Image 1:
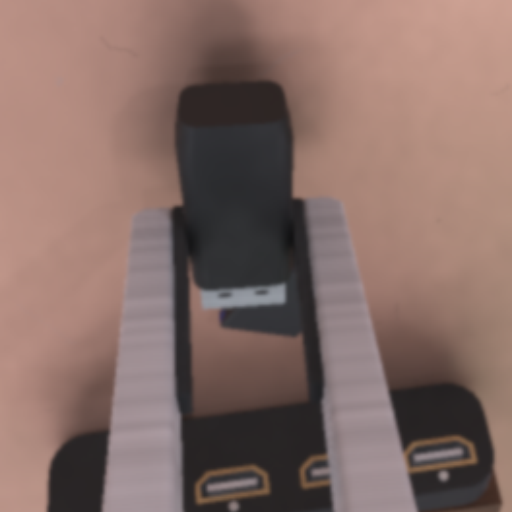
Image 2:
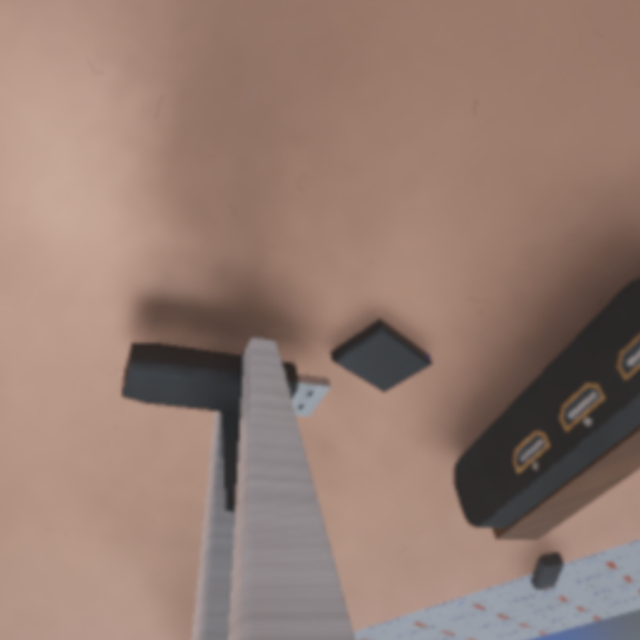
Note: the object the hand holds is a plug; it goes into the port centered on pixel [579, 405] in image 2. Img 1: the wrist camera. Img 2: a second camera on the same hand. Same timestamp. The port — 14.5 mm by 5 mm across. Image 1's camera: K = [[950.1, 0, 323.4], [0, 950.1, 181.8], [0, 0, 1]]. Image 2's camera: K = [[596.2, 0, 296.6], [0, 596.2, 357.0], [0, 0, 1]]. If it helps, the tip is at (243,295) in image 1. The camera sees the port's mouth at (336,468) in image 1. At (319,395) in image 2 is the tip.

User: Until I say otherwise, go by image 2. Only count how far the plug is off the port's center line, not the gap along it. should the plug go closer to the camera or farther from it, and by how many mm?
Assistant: closer to the camera, 15.1 mm

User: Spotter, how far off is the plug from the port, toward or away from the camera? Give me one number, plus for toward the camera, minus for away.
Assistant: -15.1 mm

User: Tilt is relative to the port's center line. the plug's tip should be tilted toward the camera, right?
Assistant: yes

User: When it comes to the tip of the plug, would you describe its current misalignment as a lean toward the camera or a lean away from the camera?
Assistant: Away

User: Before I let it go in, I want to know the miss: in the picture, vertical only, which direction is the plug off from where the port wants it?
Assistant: Down

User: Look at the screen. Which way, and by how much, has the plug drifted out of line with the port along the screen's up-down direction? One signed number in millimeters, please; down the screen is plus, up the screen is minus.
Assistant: +3.1 mm

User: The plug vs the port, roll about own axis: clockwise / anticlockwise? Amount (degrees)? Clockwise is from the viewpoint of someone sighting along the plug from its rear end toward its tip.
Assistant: 1 deg clockwise

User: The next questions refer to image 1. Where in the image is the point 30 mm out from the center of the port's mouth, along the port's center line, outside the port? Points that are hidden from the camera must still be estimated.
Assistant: (333,414)

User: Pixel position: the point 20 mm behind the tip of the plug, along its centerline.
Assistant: (239,229)

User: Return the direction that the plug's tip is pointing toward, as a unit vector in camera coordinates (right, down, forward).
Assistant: [-0.04, 0.61, 0.79]

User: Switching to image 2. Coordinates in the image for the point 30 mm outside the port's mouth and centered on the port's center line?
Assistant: (485,397)

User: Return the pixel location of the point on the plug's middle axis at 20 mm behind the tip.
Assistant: (245,385)

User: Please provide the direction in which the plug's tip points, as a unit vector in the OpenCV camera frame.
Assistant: [0.93, 0.14, 0.35]

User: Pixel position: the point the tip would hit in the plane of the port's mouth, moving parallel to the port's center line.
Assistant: (540,412)

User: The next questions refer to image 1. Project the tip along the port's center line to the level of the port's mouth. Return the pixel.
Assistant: (272,448)
